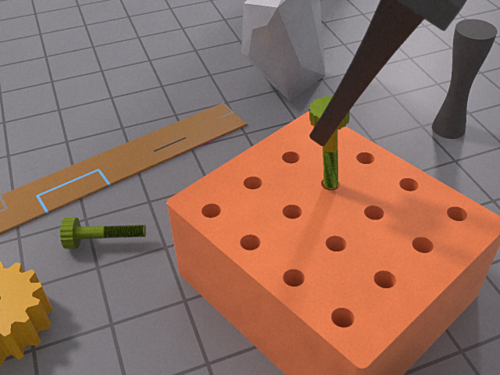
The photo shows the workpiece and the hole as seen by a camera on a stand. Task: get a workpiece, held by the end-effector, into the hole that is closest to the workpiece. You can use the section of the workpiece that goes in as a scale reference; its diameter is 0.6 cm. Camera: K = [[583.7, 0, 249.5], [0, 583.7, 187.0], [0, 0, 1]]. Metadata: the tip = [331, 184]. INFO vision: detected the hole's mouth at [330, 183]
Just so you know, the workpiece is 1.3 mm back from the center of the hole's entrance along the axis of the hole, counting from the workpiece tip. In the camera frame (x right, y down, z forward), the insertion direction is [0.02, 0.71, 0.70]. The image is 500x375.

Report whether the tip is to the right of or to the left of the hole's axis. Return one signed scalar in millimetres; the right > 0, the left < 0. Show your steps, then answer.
Tip at [331, 184], hole at [330, 183]
Gap along the axis ≈ 1.3 mm
Pushed straight in, it lands at [330, 186]
Its miss has a component of 0.7 px to the right
Scale that way ≈ 2.52 px/mm
Offset = 0.7 / 2.52 = 0.3 mm
Final answer: 0.3

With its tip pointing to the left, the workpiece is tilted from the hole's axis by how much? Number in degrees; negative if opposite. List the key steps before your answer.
Tip at [331, 184]
20 mm back along its center line: [330, 144]
If it were straight, that would be at [335, 146]
The difference has a component of 5.2 px to the left
At about 2.69 px/mm, that's 5.2 / 2.69 = 1.9 mm
Its upper end leans asin(1.9 / 20) = 5° that way, so its tip points to the right
Final answer: -5

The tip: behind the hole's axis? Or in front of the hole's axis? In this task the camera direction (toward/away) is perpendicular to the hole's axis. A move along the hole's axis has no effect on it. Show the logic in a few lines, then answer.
Tip at [331, 184], hole at [330, 183]
Gap along the axis ≈ 1.3 mm
Pushed straight in, it lands at [330, 186]
Its miss has a component of 3.1 px toward the viewer
Scale that way ≈ 1.74 px/mm
Offset = 3.1 / 1.74 = 1.8 mm
Final answer: In front

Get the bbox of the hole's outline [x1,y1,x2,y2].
[321, 177, 339, 190]

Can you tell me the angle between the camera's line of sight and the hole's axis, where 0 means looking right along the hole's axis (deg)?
46
